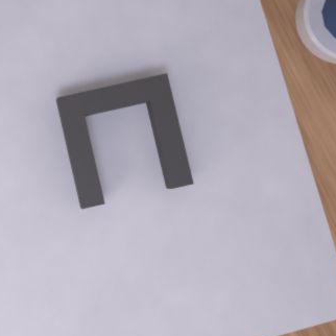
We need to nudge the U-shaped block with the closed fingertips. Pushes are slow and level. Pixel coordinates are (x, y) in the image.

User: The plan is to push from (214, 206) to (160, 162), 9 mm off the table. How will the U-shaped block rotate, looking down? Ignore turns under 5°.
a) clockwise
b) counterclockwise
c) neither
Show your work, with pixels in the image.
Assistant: In the image, it goes mostly left.
The center of mass is at (121, 131).
The push's line passes through the center of mass.
Pushing left, through the center of mass, slides it with almost no turn.
Answer: c
